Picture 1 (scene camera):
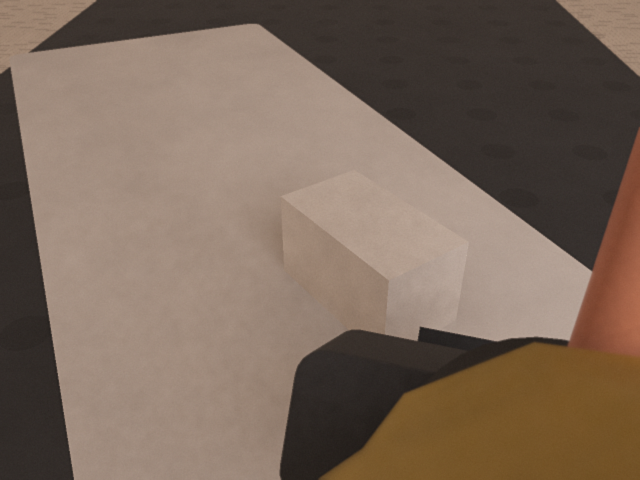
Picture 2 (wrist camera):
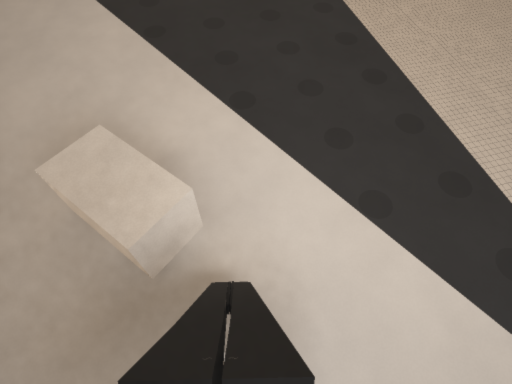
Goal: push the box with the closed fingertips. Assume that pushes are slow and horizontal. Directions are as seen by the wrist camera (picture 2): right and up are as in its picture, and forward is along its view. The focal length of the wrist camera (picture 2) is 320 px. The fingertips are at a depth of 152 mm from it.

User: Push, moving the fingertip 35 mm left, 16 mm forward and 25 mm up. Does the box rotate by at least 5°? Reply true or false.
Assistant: false

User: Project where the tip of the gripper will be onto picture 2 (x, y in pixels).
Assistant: (167, 229)
